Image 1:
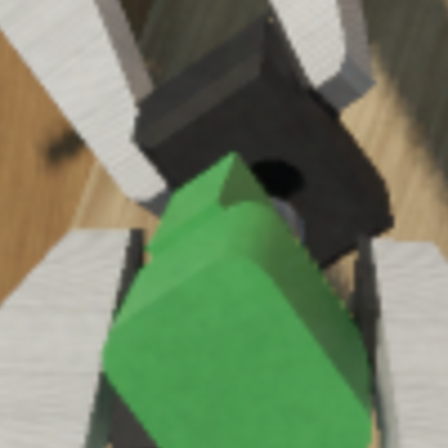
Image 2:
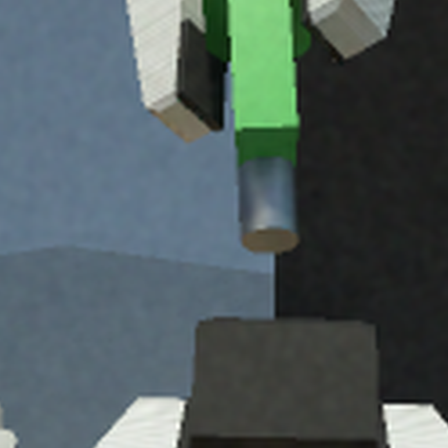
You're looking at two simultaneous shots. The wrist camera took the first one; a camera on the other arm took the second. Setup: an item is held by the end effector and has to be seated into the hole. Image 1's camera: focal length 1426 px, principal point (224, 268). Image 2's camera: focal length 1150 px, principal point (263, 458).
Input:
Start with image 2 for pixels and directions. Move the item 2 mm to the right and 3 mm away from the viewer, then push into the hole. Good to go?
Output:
Not yet. Swing the item's rear end 5° to the right and 11° away from the viewer, pivoting on its tip. Then make that move, and slide it straight in.
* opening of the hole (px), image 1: (271, 192)
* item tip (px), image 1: (269, 232)
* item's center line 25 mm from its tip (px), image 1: (256, 296)
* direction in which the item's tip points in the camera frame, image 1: [0.08, -0.26, 0.96]
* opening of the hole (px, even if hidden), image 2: (280, 377)
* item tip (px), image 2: (270, 241)
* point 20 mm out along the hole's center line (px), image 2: (283, 244)
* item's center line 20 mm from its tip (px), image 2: (262, 102)
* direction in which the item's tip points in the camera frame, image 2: [0.05, 0.96, -0.27]
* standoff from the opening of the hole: 18 mm
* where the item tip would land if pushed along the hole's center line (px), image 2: (266, 365)
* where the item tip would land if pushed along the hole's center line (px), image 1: (269, 167)
